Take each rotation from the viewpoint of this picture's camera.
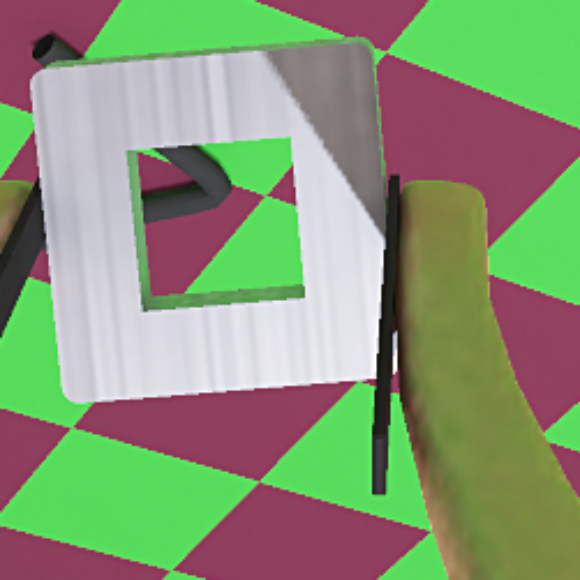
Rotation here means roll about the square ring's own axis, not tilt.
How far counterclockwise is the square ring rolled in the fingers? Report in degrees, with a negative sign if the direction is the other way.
5
